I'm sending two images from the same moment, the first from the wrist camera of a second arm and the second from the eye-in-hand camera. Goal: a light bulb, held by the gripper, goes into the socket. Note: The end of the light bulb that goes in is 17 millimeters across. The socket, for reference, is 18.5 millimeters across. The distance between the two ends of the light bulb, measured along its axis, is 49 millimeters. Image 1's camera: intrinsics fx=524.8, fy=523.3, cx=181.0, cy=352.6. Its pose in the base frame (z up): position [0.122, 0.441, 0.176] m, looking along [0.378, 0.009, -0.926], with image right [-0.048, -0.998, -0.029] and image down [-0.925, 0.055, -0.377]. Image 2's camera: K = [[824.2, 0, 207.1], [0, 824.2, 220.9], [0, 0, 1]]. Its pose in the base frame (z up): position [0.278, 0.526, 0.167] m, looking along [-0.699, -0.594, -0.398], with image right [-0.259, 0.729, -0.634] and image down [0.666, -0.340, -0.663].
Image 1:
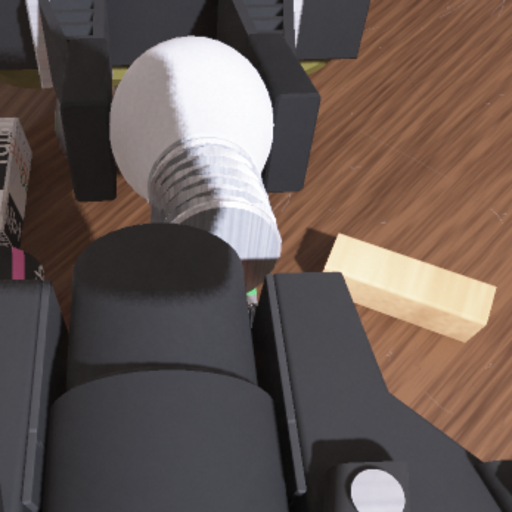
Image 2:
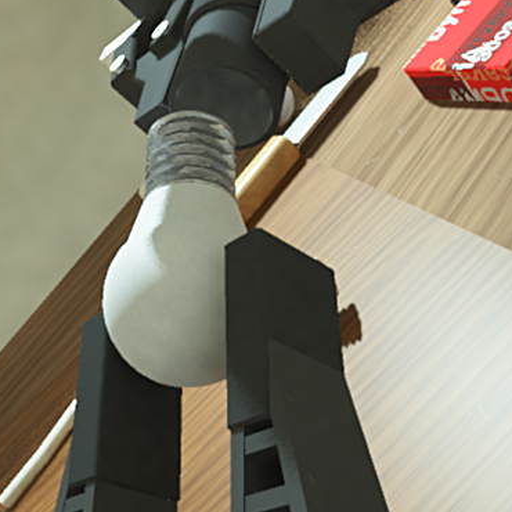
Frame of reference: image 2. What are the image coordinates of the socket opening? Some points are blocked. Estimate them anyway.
(223, 109)
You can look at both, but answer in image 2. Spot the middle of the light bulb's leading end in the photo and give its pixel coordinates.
(191, 138)
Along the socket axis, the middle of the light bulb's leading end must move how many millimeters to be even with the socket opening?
2.9 mm
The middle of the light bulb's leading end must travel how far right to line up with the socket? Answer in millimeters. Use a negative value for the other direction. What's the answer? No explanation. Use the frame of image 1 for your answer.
-7.9
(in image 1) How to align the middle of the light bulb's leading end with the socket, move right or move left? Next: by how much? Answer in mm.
7.9 mm left
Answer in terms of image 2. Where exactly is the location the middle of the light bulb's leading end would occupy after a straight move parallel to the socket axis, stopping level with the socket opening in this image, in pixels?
(194, 128)
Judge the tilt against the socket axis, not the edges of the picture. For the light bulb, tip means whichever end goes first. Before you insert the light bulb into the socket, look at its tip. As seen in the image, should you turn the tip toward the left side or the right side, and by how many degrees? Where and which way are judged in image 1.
The left side, 4 degrees
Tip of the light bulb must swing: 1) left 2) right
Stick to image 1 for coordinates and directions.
1
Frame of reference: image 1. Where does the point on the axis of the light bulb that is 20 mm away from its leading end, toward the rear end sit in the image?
(201, 176)
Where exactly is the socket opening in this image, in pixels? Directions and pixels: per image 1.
(158, 278)
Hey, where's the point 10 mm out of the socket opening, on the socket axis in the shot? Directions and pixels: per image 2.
(213, 144)
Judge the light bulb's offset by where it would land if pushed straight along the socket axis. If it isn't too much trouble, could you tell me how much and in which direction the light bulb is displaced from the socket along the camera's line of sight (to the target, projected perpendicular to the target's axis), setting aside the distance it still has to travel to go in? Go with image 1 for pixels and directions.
0.6 mm away from the camera
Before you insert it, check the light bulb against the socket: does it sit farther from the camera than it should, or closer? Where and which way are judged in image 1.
Farther
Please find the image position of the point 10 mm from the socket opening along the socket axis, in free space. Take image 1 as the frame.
(157, 217)
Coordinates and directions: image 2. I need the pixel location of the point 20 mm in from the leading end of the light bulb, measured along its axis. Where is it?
(190, 225)
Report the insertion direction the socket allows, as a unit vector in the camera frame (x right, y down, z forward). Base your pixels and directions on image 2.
[0.20, -0.73, 0.66]
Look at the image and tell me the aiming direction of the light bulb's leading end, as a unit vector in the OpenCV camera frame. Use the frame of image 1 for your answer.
[0.09, 0.75, -0.65]
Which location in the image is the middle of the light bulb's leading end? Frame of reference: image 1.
(219, 258)
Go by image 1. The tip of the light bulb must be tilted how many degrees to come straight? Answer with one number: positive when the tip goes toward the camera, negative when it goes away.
-13°
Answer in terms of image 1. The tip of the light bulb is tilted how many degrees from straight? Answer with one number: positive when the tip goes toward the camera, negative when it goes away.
+13°
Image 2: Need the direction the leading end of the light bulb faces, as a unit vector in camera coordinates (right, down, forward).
[0.00, -0.82, 0.57]
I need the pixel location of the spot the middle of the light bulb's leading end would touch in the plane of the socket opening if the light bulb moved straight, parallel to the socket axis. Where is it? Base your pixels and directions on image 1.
(221, 276)
